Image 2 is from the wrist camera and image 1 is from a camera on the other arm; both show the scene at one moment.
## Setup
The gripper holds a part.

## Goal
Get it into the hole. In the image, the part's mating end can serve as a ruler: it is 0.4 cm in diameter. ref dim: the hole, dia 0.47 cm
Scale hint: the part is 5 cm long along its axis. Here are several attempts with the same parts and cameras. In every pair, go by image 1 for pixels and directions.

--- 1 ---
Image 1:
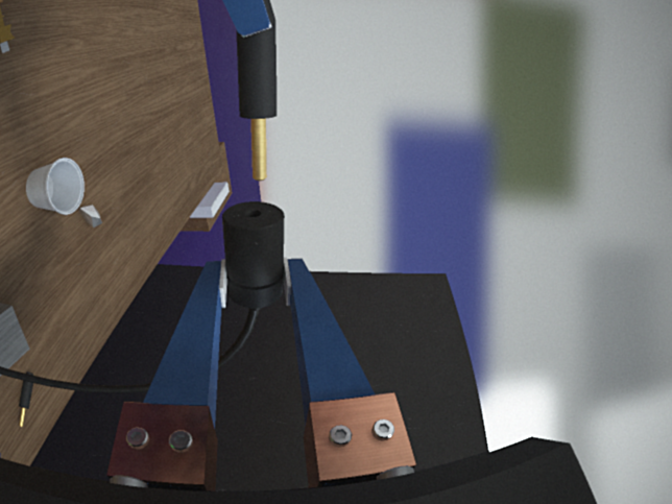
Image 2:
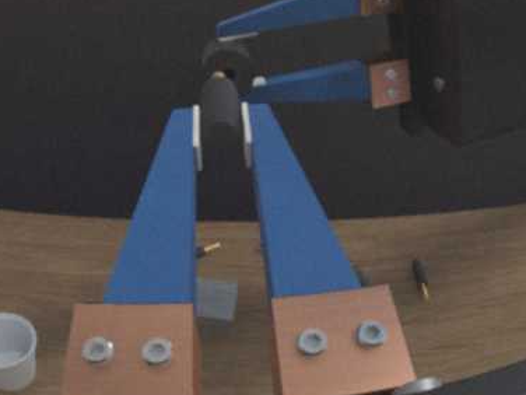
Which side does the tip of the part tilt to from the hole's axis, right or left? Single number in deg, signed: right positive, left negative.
0
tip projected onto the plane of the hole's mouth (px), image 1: (260, 208)
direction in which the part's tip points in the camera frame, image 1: [0.03, 0.88, 0.48]

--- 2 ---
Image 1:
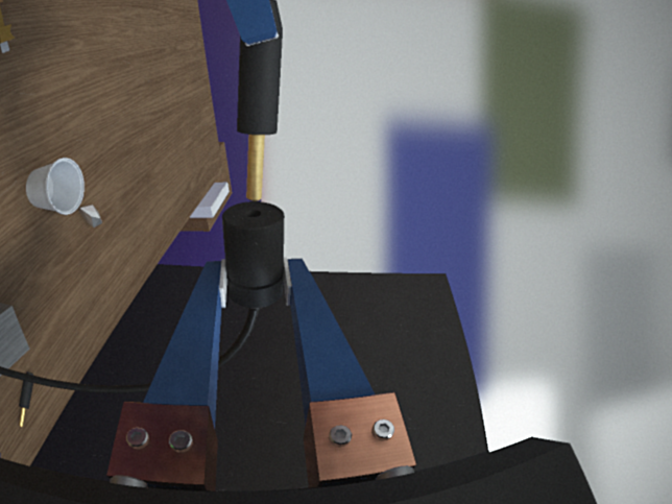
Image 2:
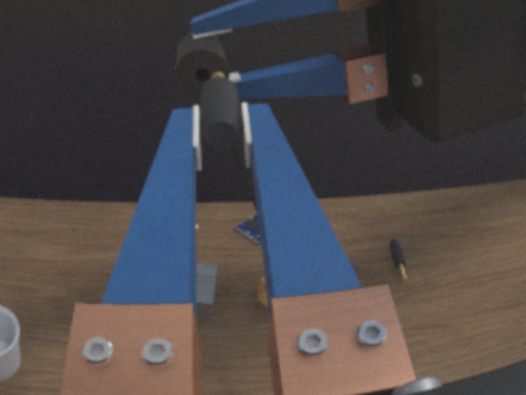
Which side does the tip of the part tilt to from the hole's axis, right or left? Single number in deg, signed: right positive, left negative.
-4
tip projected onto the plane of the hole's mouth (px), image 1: (254, 221)
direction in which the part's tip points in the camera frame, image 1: [-0.04, 0.89, 0.45]

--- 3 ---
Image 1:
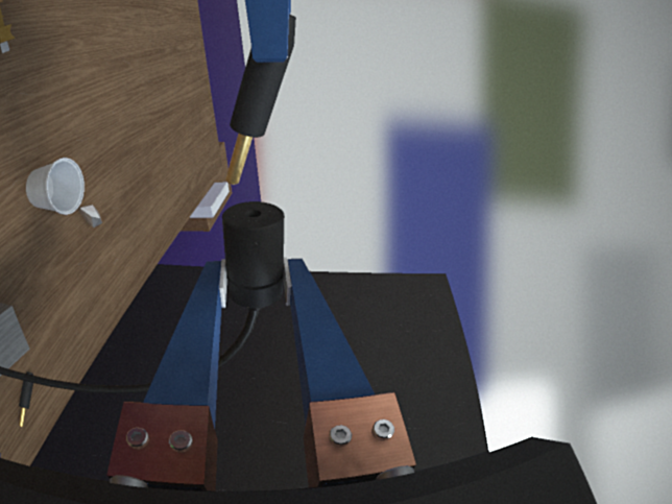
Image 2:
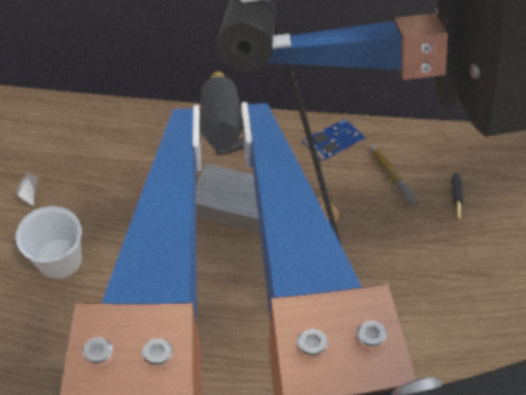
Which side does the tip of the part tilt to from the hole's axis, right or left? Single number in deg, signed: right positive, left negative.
-16
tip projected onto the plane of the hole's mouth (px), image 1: (232, 201)
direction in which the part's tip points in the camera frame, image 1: [-0.26, 0.72, 0.64]

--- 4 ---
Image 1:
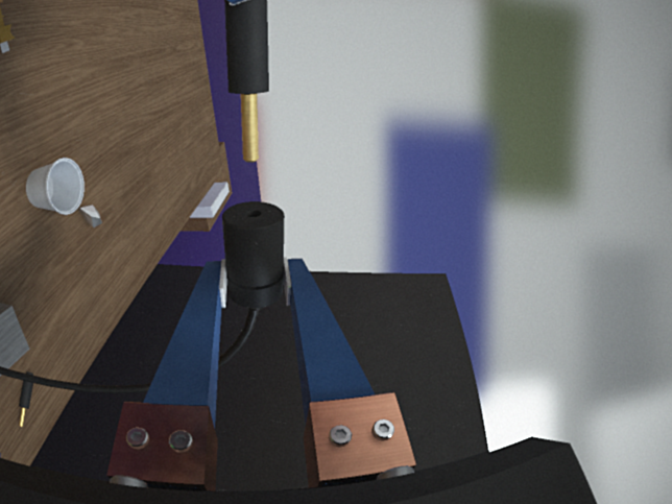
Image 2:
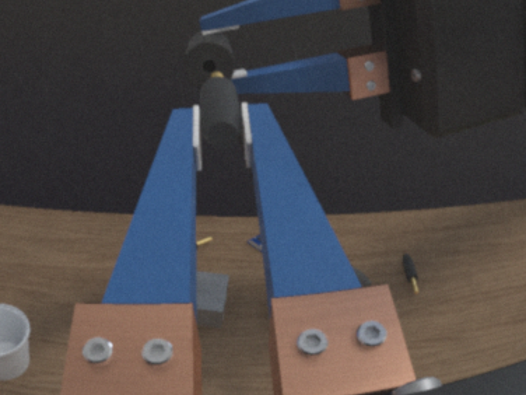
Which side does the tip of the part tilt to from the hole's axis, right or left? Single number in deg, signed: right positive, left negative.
0
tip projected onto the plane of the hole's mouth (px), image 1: (252, 217)
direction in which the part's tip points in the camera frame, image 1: [0.03, 0.87, 0.49]
